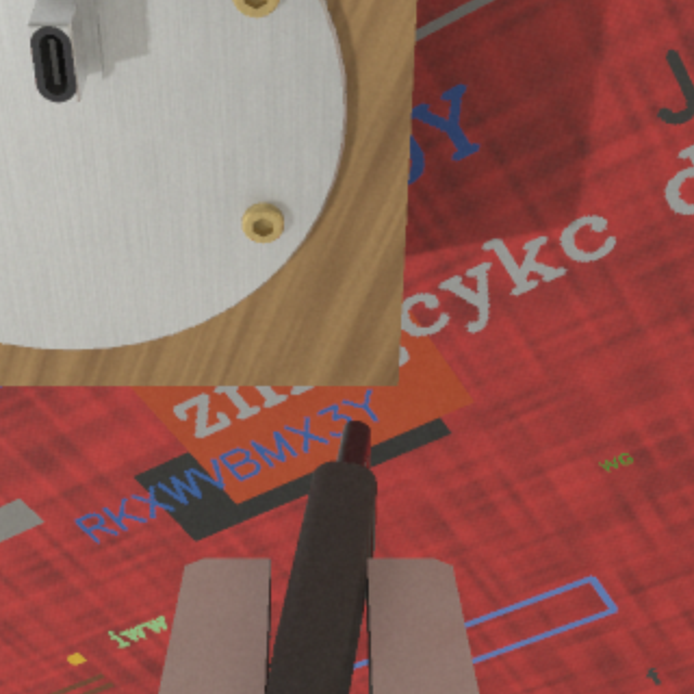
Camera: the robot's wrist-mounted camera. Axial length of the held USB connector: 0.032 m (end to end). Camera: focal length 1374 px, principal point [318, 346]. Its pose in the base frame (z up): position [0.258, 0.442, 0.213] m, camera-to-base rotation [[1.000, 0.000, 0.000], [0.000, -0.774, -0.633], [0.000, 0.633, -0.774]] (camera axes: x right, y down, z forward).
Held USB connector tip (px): [357, 451]
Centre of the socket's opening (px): [53, 65]
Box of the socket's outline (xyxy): [39, 34, 67, 94]
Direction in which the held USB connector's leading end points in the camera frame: [0.16, -0.65, 0.74]
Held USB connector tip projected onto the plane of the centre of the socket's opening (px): [345, 65]
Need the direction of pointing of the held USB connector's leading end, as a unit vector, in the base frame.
[0.16, 0.03, -0.99]
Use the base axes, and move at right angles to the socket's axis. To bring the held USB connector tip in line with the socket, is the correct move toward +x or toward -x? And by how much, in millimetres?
38.5 mm -x
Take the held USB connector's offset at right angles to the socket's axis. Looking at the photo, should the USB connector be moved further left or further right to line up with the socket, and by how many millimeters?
Further left, 37.9 mm
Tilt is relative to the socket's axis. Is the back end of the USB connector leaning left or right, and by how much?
Left, 9°
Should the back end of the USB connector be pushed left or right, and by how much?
Right, 9°
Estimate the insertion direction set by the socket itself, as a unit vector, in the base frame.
[0.00, 0.00, -1.00]
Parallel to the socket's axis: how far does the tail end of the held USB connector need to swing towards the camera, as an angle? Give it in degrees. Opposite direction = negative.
4
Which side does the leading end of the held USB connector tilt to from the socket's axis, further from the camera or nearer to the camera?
Nearer
